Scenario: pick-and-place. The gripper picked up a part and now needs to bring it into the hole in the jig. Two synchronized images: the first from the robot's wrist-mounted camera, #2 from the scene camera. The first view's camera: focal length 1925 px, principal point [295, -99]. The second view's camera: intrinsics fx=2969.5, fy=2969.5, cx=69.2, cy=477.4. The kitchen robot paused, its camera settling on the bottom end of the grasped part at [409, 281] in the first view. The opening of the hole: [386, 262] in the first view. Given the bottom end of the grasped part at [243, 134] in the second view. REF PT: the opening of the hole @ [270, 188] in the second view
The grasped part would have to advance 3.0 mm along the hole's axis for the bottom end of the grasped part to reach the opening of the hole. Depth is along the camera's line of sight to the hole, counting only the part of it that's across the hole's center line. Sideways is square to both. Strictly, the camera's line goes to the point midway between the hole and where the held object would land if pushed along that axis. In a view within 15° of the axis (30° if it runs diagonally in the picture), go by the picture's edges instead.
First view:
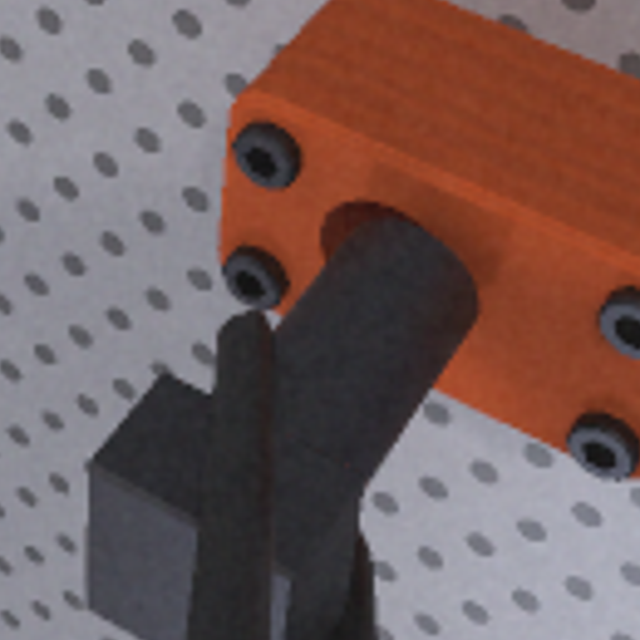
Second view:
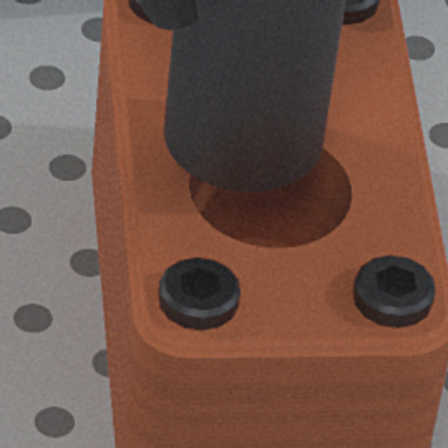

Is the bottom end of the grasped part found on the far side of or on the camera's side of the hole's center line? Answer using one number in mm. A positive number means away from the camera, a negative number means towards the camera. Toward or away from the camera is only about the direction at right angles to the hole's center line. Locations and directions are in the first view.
-3.3
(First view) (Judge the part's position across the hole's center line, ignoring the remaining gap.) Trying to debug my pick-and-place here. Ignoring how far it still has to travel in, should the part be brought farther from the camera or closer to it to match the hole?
Farther
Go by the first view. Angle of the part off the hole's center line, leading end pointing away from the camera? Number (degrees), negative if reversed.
0
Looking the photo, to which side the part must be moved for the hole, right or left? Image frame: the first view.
Left
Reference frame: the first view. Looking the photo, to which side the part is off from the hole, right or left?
Right
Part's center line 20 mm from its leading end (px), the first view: [302, 430]
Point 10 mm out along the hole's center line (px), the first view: [335, 330]
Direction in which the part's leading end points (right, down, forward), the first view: [0.49, -0.48, 0.73]
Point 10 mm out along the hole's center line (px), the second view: [282, 105]
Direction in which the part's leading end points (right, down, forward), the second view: [-0.04, 0.63, 0.78]
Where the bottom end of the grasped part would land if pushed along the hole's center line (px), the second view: [240, 158]
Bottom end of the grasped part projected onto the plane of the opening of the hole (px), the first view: [424, 261]
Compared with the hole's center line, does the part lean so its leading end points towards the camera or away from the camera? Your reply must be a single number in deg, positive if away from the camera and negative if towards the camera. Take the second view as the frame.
0
